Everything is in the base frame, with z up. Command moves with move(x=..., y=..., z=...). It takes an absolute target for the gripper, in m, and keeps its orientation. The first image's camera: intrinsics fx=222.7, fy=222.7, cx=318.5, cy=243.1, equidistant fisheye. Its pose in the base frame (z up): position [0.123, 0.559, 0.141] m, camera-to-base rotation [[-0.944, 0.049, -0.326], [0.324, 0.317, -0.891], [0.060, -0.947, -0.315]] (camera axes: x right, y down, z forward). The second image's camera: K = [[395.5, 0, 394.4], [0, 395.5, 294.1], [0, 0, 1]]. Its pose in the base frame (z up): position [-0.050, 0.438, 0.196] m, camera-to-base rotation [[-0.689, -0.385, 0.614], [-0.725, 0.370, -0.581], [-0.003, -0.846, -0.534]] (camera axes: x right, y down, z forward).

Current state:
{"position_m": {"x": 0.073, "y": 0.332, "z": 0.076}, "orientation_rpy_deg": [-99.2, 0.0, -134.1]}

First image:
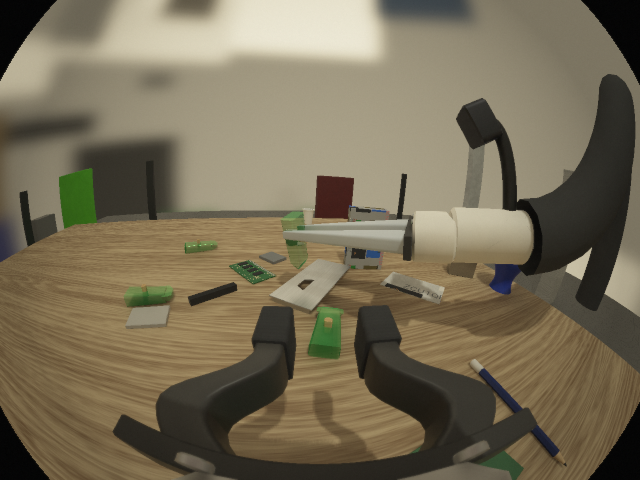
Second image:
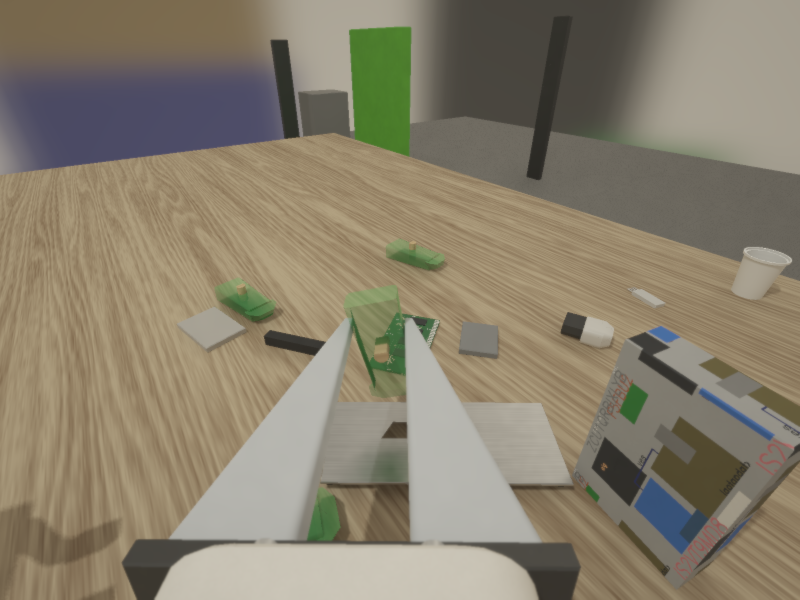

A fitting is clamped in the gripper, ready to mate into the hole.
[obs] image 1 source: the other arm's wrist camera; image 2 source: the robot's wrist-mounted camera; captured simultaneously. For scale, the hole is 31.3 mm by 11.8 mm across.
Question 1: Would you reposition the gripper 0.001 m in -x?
move(x=0.072, y=0.332, z=0.076)
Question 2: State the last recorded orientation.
[-99.2, 0.0, -134.1]
